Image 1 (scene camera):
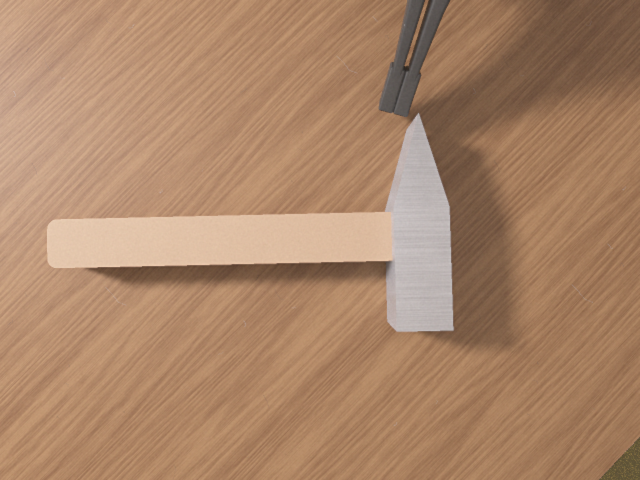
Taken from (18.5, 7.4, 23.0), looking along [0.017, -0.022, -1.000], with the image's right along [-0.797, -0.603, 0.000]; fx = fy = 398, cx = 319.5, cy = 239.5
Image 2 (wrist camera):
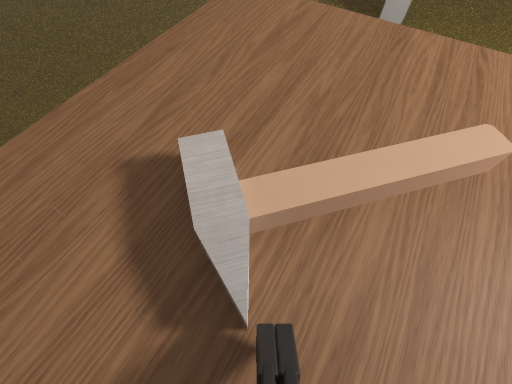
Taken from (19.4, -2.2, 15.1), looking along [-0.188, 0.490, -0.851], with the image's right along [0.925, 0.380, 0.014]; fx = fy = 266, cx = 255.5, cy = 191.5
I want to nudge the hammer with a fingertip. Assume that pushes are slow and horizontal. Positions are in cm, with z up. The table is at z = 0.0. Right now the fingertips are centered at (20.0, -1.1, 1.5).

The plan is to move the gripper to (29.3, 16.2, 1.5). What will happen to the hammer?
It slides, and turns counterclockwise by about 10° (seen from above).

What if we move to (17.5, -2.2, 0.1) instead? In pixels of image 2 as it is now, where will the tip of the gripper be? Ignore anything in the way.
(215, 338)

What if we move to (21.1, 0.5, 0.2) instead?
(302, 312)

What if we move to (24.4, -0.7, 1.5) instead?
(372, 370)

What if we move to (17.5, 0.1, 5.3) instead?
(228, 266)

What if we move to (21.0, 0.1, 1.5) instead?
(301, 318)
